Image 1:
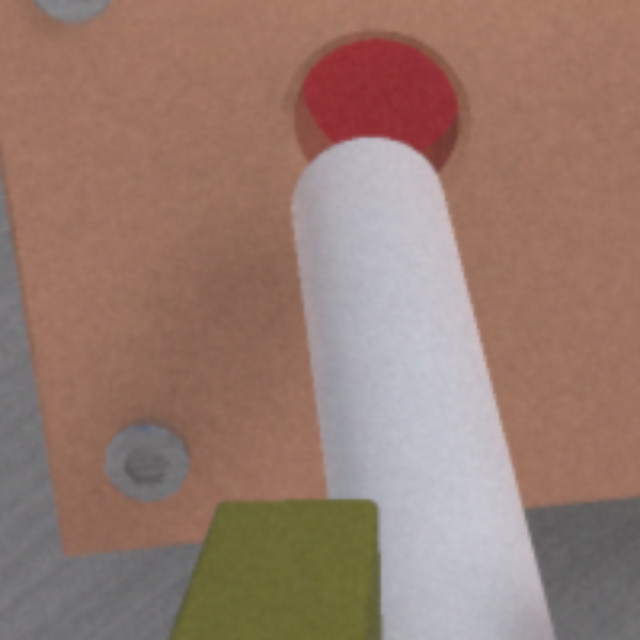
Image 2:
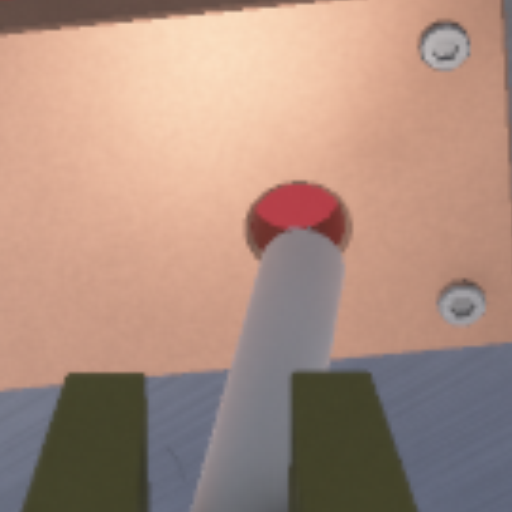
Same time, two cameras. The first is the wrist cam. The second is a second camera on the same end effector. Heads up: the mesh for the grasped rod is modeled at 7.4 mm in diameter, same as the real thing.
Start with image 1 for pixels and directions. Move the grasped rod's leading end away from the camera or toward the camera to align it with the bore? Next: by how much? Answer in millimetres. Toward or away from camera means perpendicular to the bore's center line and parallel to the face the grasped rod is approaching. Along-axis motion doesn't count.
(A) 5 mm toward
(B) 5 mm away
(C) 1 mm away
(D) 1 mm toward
D

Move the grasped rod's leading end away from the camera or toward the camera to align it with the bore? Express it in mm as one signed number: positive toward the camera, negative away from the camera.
1

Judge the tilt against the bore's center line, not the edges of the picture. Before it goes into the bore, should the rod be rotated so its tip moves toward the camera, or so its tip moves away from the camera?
It should be rotated so its tip moves away from the camera.

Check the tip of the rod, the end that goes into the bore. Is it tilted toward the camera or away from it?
Toward the camera

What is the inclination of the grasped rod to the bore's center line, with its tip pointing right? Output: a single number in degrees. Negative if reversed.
-8.6

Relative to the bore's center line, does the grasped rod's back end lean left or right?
Right
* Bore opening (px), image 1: (376, 122)
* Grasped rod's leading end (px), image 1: (368, 207)
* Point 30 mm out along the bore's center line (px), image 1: (341, 321)
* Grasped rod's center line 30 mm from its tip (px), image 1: (430, 532)
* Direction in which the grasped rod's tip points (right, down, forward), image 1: [-0.15, -0.38, 0.91]
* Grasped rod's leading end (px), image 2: (302, 269)
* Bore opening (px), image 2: (298, 228)
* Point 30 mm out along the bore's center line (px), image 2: (313, 413)
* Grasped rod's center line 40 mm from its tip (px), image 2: (252, 492)
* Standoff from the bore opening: 10 mm
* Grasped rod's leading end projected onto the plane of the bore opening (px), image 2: (297, 214)
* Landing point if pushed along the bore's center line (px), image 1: (378, 149)

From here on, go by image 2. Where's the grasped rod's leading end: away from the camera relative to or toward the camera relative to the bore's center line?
Toward

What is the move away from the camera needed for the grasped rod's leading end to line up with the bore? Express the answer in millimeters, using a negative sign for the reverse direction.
1
